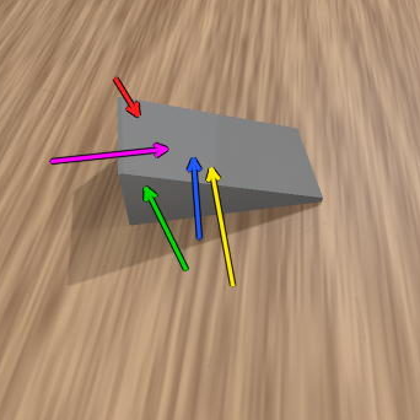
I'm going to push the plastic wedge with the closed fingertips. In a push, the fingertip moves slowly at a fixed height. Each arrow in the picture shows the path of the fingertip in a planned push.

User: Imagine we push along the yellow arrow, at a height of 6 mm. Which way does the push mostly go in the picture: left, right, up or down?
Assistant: up

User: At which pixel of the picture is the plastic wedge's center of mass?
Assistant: (194, 161)

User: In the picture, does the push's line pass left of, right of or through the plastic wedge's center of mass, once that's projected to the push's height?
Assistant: Right of it

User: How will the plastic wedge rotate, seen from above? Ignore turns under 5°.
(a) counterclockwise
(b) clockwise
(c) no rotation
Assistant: a
